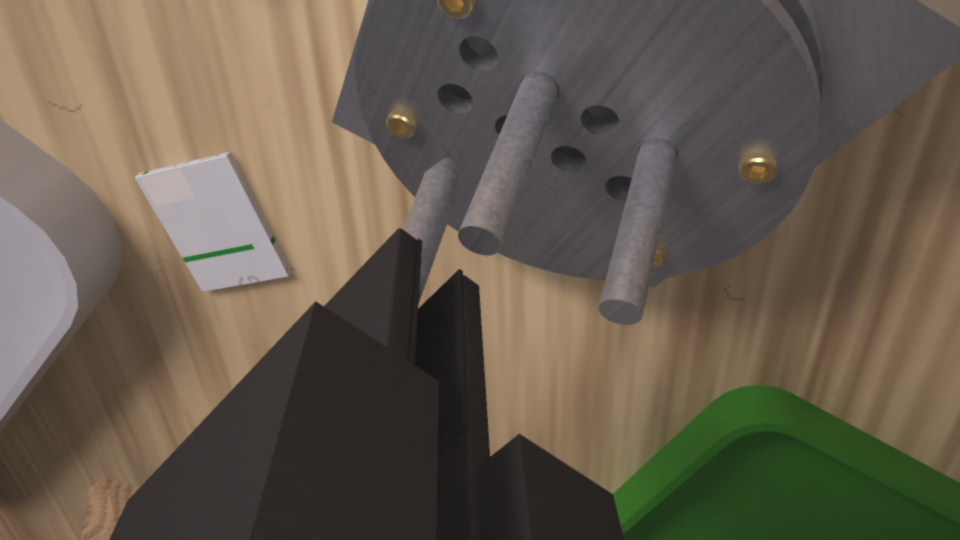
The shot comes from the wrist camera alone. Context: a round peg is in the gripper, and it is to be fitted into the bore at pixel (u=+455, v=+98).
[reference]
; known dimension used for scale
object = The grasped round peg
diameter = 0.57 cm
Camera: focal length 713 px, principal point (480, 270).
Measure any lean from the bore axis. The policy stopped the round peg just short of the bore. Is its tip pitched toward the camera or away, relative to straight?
Its tip is pitched toward the camera.

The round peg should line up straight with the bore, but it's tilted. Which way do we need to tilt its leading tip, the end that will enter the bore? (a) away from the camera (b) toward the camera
a

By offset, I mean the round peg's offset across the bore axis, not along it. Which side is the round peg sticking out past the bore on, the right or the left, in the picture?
right

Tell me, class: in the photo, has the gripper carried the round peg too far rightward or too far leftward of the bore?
It has carried it too far rightward.
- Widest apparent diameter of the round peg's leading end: 14 px
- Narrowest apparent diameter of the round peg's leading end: 8 px
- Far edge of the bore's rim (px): (449, 110)
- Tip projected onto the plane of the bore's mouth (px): (471, 115)
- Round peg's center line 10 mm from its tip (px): (429, 216)
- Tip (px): (448, 163)

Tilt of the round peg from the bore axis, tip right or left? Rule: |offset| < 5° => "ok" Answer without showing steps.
ok

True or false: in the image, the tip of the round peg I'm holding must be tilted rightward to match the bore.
True

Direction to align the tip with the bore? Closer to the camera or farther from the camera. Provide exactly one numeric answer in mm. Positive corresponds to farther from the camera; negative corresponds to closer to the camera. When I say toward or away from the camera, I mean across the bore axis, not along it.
-1.7
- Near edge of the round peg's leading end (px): (450, 159)
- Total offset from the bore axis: 3.8 mm
